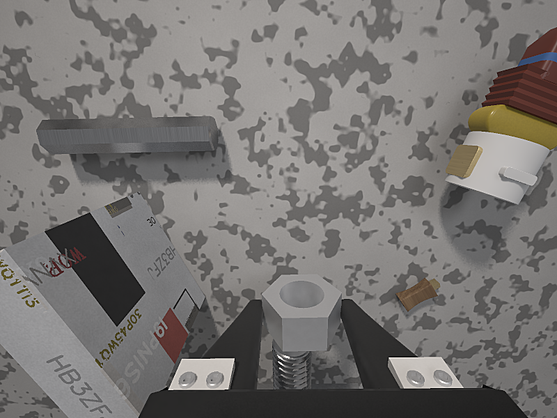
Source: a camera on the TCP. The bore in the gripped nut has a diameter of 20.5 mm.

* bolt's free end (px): [291, 341]
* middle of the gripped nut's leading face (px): [301, 324]
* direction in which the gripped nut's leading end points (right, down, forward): [0.02, 0.96, 0.28]
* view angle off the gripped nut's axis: 49°
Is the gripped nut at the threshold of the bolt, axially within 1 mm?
no
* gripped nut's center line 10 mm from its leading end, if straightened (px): [301, 306]
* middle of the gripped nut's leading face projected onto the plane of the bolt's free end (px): [301, 341]
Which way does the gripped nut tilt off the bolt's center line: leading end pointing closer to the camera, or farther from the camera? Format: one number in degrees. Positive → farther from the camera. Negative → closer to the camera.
1
